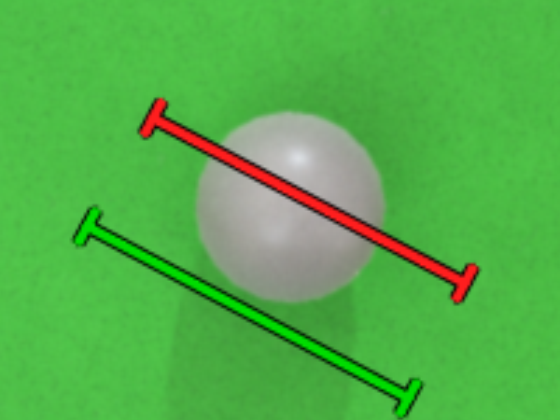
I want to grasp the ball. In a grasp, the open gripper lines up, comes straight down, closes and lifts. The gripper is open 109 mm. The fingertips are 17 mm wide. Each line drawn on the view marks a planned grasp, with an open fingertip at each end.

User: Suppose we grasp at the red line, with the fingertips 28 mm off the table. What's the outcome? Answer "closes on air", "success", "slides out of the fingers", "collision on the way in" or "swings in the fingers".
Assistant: success
